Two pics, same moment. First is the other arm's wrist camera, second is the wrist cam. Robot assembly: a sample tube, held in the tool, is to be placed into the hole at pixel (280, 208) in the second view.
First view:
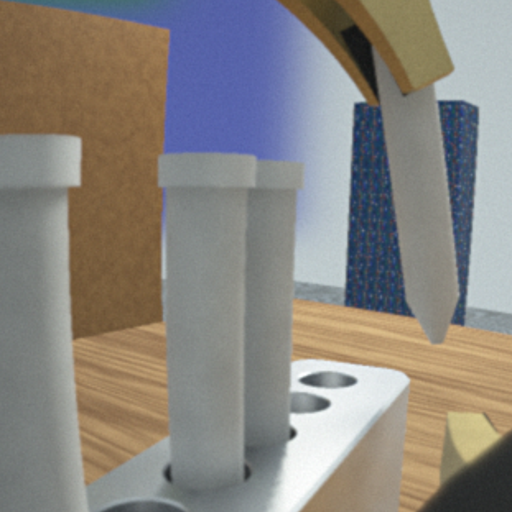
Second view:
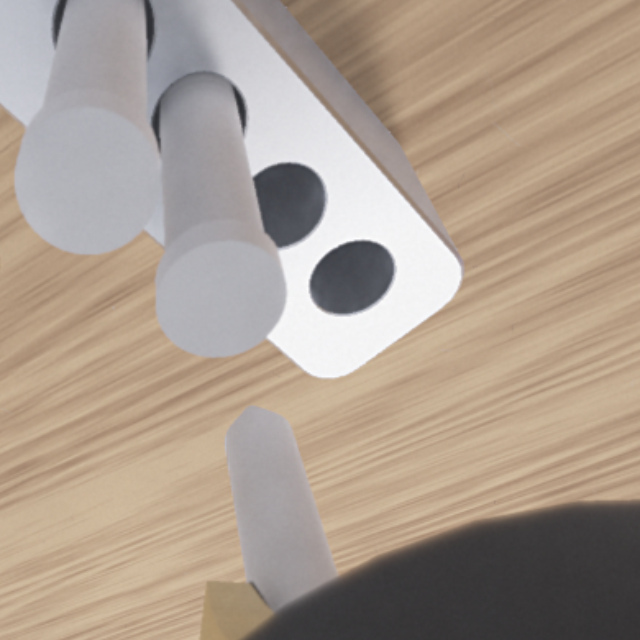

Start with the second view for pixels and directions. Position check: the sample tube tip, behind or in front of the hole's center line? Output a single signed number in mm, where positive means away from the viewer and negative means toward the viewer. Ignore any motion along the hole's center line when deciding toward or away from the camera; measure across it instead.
+35.5
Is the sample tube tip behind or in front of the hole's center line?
behind
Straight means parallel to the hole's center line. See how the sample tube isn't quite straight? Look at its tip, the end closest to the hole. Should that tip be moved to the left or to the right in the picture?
Right
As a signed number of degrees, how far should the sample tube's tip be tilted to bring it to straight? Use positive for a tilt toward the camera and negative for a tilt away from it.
+12°
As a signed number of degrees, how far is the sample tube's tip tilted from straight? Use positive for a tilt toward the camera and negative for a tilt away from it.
-12°
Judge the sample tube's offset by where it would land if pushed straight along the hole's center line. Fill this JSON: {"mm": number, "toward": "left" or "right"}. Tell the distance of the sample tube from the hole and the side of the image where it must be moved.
{"mm": 12.7, "toward": "right"}
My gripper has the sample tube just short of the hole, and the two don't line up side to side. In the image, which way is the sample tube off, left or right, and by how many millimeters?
Left, 12.7 mm
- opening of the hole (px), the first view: (297, 402)
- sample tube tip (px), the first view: (437, 342)
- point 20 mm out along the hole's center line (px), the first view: (299, 322)
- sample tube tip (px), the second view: (252, 412)
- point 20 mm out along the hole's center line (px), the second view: (294, 262)
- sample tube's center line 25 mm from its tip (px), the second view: (266, 474)
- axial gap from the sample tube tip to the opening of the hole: 13.6 mm
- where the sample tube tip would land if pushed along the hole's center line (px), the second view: (246, 373)
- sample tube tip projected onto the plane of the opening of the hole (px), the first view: (432, 391)
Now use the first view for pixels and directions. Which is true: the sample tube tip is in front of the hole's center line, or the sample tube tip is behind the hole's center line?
behind
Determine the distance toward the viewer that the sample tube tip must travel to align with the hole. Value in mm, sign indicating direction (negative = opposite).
+15.4
